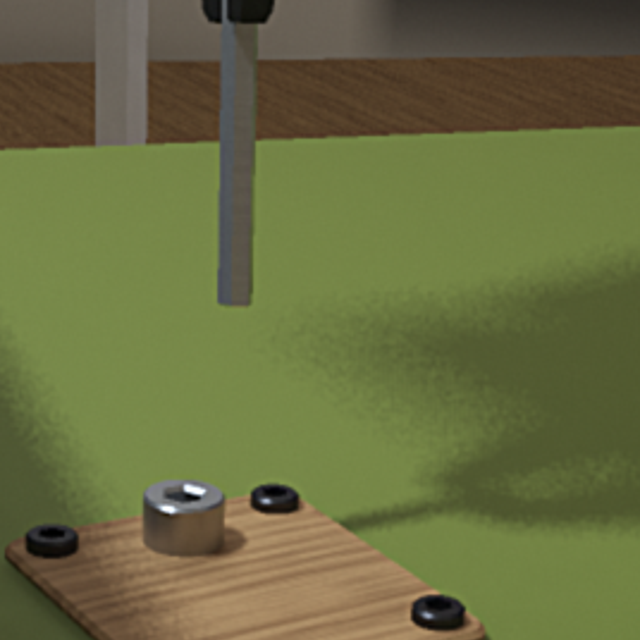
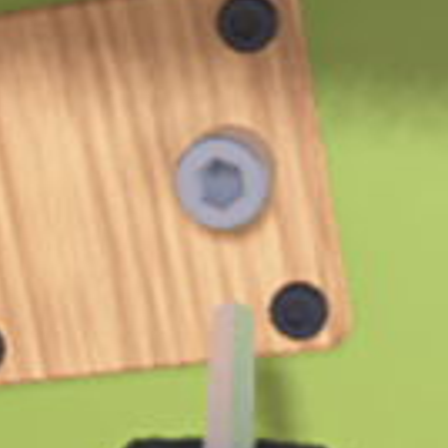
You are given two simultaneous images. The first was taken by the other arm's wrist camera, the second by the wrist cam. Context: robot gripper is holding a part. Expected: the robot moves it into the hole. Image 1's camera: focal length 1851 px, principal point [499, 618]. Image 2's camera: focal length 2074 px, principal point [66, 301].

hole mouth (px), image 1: [184, 493]
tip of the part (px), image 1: [234, 305]
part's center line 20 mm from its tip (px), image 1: [237, 148]
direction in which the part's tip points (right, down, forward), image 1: [-0.06, 0.96, 0.27]
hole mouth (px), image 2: [219, 183]
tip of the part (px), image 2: [232, 320]
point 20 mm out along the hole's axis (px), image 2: [181, 228]
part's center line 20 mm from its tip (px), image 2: [230, 394]
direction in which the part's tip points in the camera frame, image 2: [0.09, -0.33, 0.94]
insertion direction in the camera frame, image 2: [0.27, -0.28, 0.92]
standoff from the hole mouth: 23 mm
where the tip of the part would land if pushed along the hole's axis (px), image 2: [273, 259]
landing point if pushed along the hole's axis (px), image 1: [229, 471]

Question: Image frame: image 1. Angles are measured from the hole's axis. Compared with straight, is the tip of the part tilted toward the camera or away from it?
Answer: The tip is tilted 11° toward the camera.

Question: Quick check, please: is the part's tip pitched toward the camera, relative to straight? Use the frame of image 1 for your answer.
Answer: Yes

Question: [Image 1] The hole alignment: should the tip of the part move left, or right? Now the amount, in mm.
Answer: 6 mm left

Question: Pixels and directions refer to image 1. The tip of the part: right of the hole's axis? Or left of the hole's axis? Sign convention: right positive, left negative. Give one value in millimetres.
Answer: 6

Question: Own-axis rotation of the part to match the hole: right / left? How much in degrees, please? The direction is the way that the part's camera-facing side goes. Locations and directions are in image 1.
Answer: 12° right

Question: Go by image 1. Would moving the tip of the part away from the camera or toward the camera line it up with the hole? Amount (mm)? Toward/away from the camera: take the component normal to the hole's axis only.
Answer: 8 mm toward

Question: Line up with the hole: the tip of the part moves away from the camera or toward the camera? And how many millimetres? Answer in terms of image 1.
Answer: 8 mm toward

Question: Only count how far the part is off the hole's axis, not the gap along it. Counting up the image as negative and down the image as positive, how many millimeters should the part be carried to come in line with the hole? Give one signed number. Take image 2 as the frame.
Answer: -8 mm

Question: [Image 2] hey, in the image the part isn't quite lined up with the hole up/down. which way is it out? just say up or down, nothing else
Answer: down
